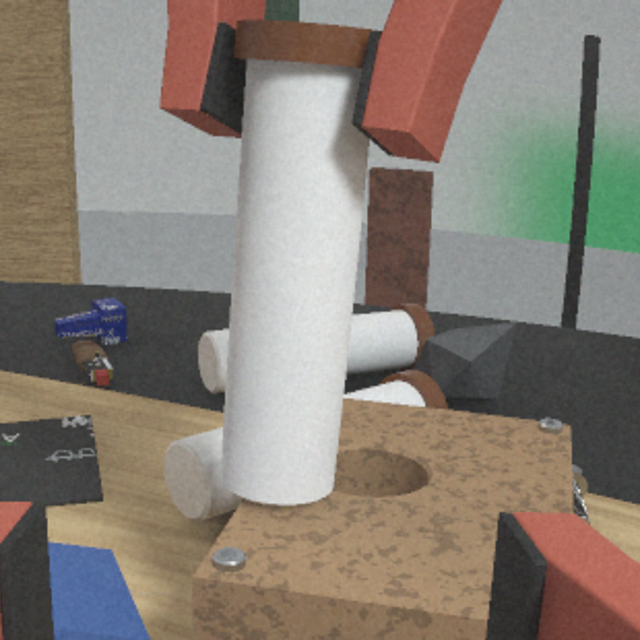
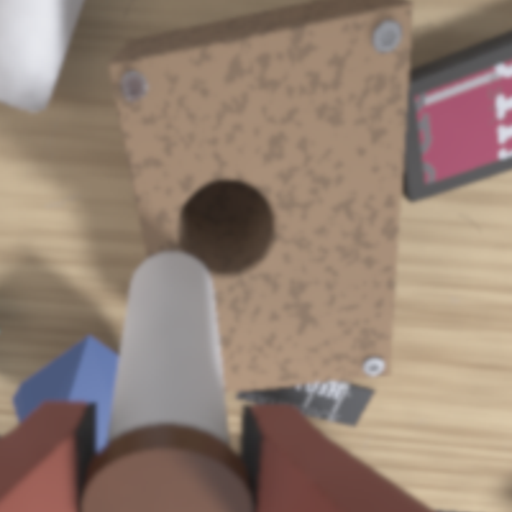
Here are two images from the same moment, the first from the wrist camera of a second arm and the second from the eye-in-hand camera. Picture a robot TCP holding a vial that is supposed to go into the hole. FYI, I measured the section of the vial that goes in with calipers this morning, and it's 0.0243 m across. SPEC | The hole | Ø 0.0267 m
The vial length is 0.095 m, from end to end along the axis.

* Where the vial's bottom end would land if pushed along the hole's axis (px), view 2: (171, 289)
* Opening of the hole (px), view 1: (369, 469)

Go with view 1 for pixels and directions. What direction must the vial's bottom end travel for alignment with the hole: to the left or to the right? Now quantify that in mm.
20.3 mm right

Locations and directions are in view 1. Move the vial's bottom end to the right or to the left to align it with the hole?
Right

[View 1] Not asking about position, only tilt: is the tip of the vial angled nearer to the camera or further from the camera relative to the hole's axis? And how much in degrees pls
1° nearer

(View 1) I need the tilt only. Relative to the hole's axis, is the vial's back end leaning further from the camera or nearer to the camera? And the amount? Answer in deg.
1° further

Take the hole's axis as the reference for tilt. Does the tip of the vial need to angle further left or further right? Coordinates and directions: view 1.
Further right

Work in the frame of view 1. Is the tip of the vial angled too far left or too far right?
Too far left
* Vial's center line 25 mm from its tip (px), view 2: (170, 329)

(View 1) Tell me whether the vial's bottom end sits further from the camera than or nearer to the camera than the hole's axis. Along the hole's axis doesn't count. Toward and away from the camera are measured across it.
Nearer

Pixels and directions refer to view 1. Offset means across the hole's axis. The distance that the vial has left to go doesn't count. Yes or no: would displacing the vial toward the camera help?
No
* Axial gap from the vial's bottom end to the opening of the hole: 0.9 mm
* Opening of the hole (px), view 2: (225, 229)
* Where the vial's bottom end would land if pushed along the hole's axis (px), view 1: (276, 488)
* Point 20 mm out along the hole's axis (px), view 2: (225, 259)
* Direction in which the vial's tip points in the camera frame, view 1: [-0.07, 0.88, 0.48]
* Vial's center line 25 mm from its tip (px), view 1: (286, 373)
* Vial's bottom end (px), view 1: (276, 484)
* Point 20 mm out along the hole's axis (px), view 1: (374, 385)
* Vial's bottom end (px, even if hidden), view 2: (171, 291)
